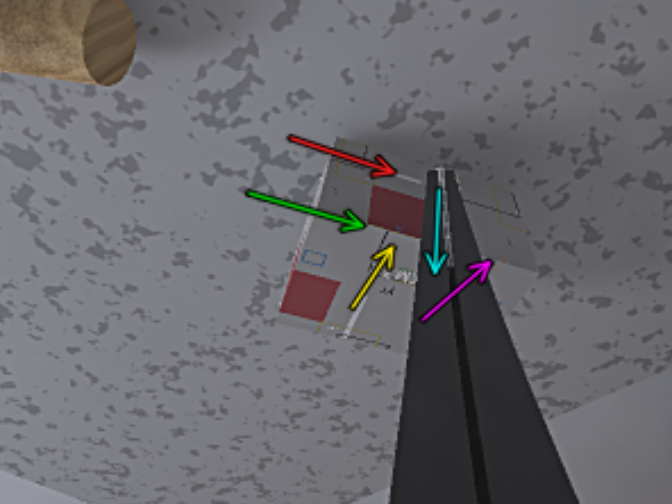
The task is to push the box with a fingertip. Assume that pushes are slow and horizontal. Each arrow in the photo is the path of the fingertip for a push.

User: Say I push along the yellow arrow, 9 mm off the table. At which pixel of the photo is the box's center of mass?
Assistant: (402, 253)

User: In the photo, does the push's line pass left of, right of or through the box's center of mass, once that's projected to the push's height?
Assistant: Through it

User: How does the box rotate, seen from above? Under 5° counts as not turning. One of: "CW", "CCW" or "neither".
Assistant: neither
